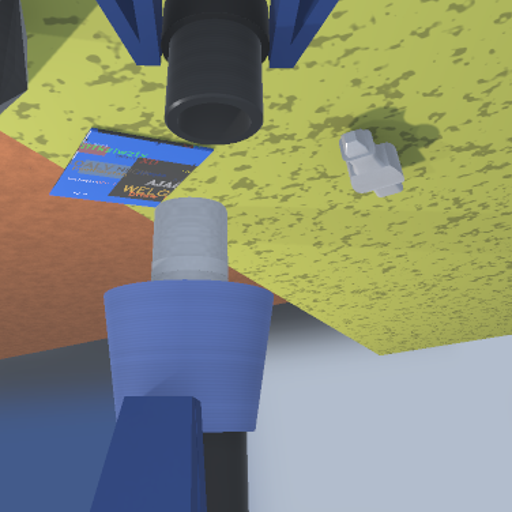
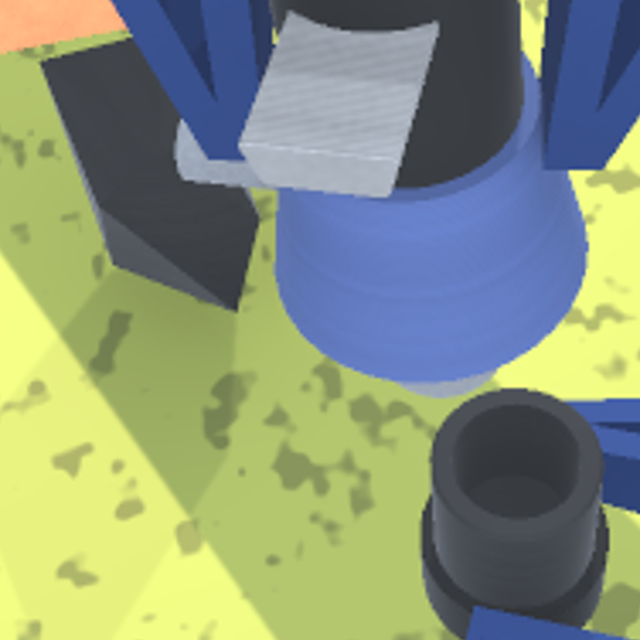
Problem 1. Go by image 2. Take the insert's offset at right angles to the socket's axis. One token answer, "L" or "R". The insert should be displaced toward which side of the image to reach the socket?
R
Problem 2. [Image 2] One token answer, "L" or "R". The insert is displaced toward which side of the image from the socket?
L
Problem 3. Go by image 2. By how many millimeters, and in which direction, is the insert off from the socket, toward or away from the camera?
5.1 mm away from the camera
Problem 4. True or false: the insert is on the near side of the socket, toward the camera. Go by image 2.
False
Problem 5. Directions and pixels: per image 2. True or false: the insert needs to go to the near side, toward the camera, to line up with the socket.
True
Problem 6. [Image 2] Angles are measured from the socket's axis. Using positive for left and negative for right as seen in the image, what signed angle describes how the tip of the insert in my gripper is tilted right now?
-3.0°
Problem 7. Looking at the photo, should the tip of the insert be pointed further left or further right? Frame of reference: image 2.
It should be pointed further left.
